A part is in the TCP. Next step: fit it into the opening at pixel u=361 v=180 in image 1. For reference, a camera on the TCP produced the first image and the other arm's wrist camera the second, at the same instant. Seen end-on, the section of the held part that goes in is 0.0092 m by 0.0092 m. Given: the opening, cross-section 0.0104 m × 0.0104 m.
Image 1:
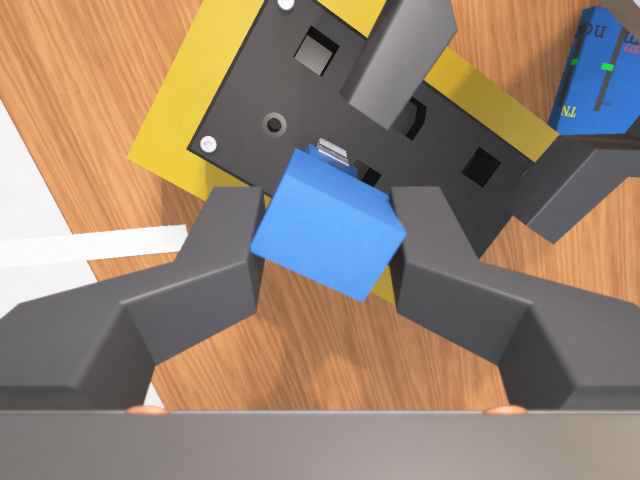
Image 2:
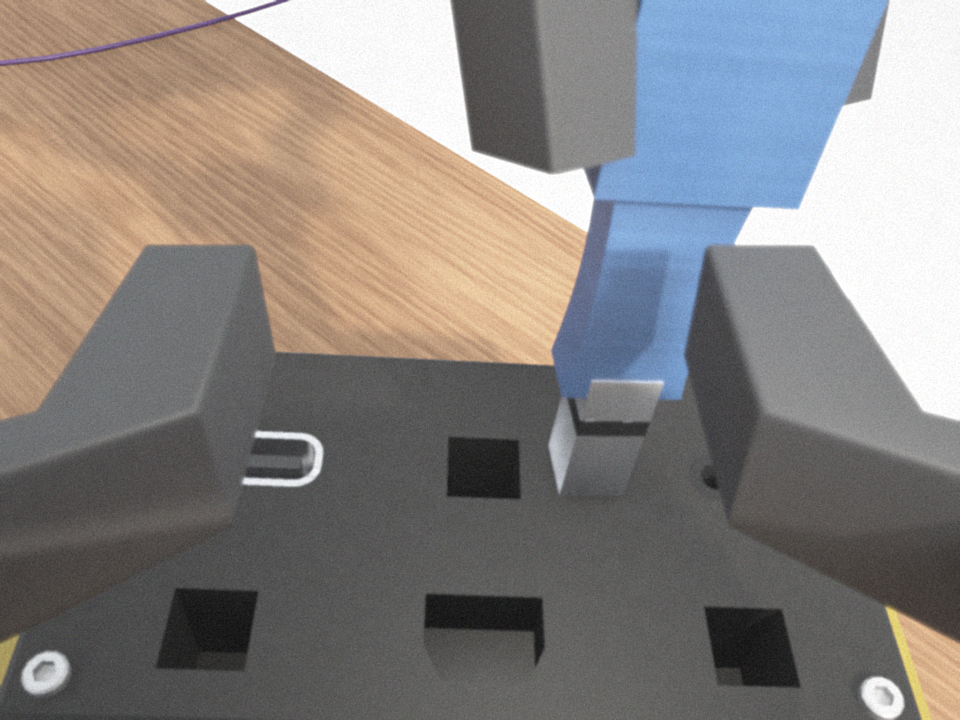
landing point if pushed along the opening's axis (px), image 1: (326, 156)

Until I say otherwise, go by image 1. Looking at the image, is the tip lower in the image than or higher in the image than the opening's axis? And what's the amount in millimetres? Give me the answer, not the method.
8.2 mm higher
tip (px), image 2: (584, 471)

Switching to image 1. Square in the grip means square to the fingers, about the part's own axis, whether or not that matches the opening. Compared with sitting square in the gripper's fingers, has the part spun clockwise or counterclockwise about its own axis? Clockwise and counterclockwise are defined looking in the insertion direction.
clockwise

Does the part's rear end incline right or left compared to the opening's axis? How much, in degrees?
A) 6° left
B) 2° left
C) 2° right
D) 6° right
A
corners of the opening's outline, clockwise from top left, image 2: (448, 436), (519, 439), (521, 499), (446, 496)
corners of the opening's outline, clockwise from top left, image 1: (356, 158), (381, 174), (365, 200), (340, 185)

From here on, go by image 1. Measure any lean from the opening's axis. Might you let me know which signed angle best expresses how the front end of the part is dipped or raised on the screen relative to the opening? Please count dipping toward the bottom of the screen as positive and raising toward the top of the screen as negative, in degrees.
-4°

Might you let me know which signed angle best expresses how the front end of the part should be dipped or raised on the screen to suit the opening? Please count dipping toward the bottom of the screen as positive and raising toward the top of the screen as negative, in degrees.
+4°
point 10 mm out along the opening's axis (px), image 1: (366, 185)
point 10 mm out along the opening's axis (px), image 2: (489, 424)
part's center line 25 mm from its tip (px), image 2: (625, 340)

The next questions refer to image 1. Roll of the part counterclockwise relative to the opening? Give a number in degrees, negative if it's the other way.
+5

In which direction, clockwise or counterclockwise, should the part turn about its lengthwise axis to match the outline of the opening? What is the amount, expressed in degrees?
5° clockwise
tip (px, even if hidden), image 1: (326, 156)

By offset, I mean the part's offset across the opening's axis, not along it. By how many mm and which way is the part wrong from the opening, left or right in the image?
11.9 mm left
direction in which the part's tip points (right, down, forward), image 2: [-0.13, 0.74, 0.66]
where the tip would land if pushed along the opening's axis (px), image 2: (583, 474)
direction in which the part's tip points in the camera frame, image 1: [0.00, -0.38, 0.92]
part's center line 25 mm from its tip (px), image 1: (326, 174)
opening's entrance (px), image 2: (483, 467)
